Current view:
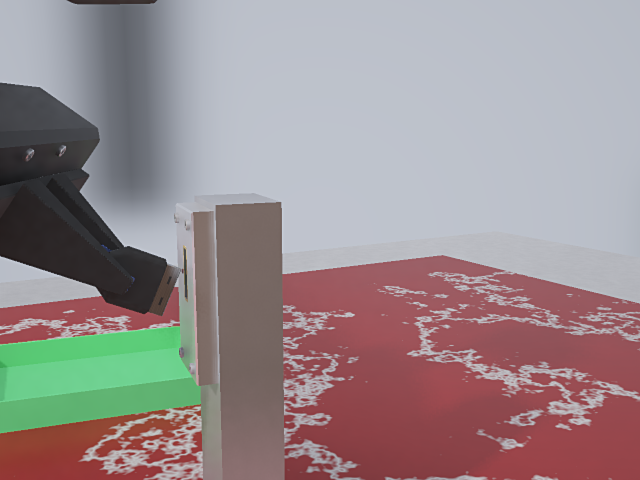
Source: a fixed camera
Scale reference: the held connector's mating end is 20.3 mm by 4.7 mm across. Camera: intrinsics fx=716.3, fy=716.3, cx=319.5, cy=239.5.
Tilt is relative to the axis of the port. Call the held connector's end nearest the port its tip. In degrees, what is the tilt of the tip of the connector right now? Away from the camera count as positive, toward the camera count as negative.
+10°

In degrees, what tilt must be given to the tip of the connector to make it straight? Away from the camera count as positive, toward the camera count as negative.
-10°

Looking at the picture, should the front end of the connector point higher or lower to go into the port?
higher

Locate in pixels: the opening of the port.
x=185, y=273

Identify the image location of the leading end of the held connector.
x=170, y=291

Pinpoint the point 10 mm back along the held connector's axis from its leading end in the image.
x=147, y=284

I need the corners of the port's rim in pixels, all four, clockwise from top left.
x=183, y=247, x=186, y=249, x=187, y=300, x=185, y=297

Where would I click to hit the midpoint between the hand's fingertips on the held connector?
x=133, y=282

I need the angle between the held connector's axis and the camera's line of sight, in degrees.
72

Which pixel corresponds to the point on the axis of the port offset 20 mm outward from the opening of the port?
x=134, y=277

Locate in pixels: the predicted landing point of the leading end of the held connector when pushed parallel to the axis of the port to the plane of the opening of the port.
x=186, y=290
